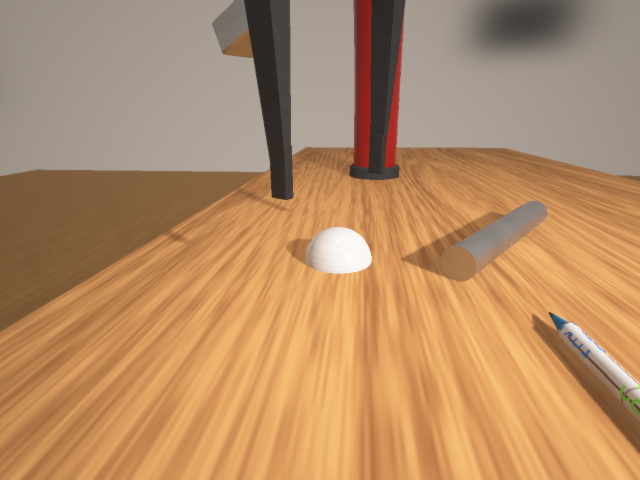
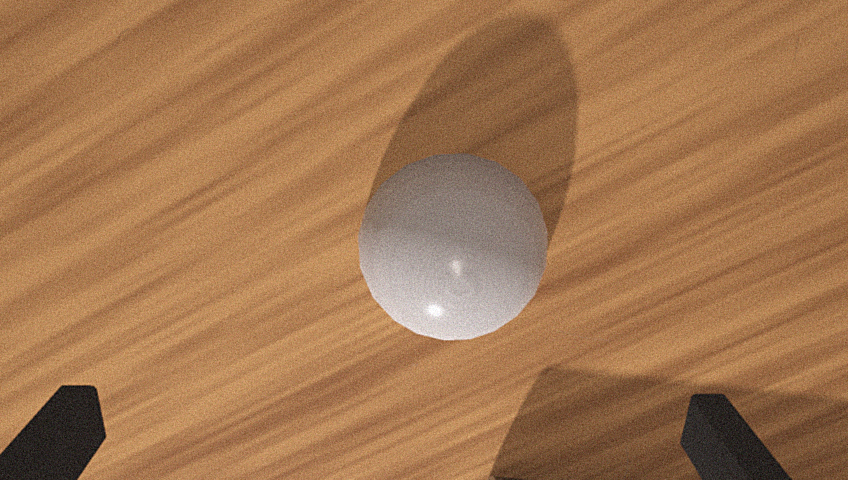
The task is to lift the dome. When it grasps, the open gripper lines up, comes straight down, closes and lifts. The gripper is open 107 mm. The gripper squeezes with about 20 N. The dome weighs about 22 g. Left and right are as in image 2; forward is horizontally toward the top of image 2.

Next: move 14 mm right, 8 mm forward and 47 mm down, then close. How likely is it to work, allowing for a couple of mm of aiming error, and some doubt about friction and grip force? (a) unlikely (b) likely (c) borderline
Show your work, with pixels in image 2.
Open fingertips: [240, 264] and [663, 273]
Their height above the table: 16 mm
Way in: clear.
The fingers overlap it by 10 mm from their tips.
They meet a corner or a slope.
That's too steep for friction to hold.
Answer: a
